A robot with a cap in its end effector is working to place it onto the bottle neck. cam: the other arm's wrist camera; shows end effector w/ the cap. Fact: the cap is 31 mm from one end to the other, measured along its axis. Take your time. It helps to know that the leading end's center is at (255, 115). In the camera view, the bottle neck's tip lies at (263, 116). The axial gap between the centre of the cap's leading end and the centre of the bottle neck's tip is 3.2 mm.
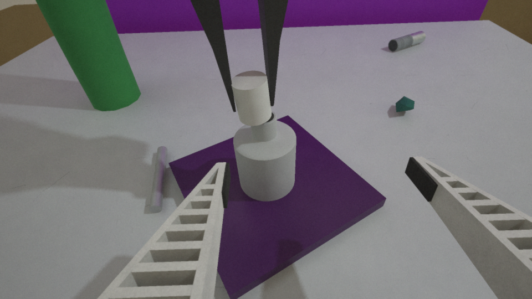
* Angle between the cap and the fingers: 16.1 degrees
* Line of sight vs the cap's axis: 53.4 degrees
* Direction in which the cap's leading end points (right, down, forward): [0.13, 0.71, 0.69]
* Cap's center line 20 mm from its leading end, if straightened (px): (253, 92)
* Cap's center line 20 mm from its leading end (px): (251, 93)
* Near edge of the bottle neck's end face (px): (263, 124)
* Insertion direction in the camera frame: [0.06, 0.74, 0.67]
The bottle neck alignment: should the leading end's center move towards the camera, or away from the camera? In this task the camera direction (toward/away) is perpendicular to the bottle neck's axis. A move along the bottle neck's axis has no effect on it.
Away
